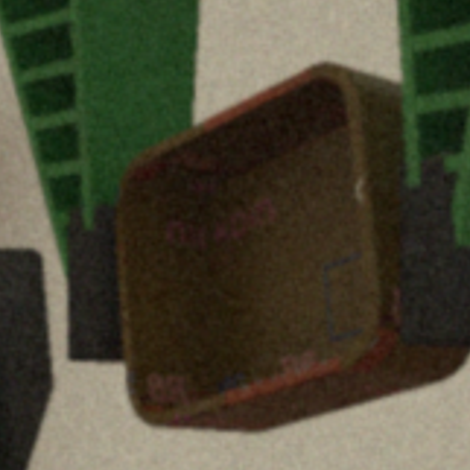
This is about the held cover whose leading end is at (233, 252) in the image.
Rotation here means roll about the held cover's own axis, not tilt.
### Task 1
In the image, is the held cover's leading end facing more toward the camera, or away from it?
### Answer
Toward
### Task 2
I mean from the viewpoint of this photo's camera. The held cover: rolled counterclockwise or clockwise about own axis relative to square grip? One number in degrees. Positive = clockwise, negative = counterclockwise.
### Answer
-10
